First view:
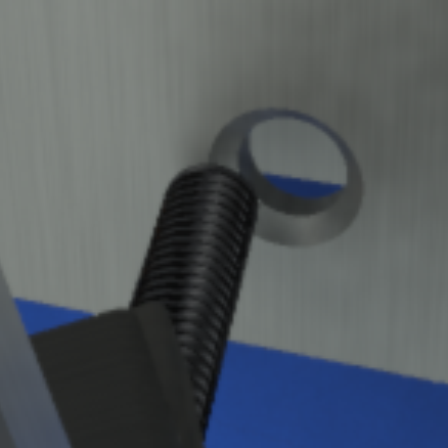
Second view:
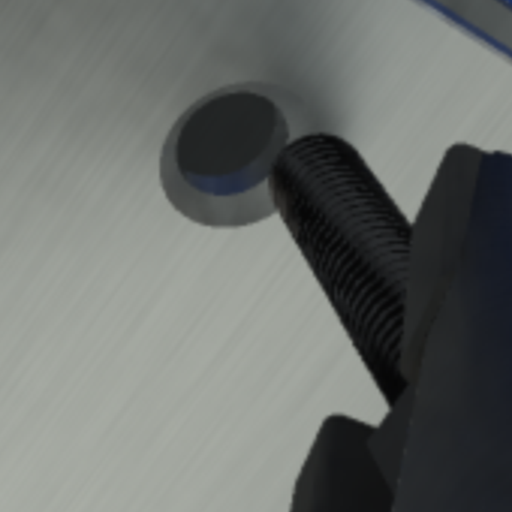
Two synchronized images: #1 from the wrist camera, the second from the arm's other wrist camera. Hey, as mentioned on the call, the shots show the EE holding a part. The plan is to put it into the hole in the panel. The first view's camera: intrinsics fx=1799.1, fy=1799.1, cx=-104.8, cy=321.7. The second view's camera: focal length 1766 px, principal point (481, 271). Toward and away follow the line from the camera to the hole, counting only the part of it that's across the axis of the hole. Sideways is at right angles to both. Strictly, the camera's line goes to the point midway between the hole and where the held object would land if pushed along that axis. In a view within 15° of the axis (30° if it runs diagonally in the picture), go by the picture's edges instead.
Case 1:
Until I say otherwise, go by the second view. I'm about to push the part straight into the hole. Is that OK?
No. Tilt the part's back end 11.3° to the far side, pivoting on its leading end. Move the part 3.9 mm left and 4.2 mm to the near side. Then push it straight in.
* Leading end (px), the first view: (212, 201)
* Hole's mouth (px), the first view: (284, 179)
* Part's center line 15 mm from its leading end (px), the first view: (181, 313)
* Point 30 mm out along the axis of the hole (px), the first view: (146, 392)
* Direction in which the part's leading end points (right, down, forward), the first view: [0.29, -0.62, 0.73]
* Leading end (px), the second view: (315, 178)
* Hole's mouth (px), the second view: (240, 156)
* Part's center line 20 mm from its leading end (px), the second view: (386, 286)
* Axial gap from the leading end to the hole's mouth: 2.1 mm
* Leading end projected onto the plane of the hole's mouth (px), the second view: (306, 164)
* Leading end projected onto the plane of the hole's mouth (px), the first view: (220, 188)
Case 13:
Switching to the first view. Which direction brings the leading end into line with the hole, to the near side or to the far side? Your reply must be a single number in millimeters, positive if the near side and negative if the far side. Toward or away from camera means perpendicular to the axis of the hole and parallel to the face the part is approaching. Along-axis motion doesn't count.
4.2
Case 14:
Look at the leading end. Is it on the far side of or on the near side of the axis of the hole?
Far side
